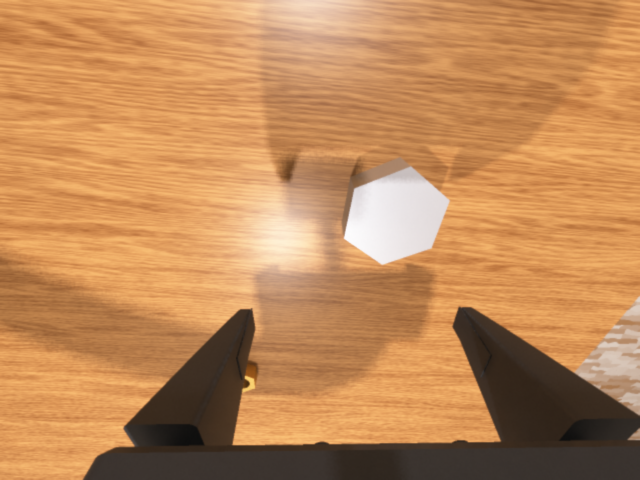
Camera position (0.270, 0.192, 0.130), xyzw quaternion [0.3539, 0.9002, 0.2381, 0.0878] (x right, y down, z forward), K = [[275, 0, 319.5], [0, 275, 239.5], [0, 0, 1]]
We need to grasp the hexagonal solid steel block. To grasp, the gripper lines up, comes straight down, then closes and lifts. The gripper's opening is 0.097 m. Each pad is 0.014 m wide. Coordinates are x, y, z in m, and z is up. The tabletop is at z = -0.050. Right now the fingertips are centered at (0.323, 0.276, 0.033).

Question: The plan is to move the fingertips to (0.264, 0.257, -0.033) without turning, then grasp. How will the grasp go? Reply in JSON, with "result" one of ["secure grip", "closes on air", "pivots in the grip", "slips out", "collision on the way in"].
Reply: {"result": "slips out"}

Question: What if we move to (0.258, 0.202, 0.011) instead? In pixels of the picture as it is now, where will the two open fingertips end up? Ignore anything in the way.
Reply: (229, 83) and (487, 82)

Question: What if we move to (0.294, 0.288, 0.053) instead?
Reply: (317, 334) and (558, 331)

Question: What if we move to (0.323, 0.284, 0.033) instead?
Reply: (267, 327) and (463, 325)

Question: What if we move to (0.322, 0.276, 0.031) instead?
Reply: (257, 313) and (456, 311)
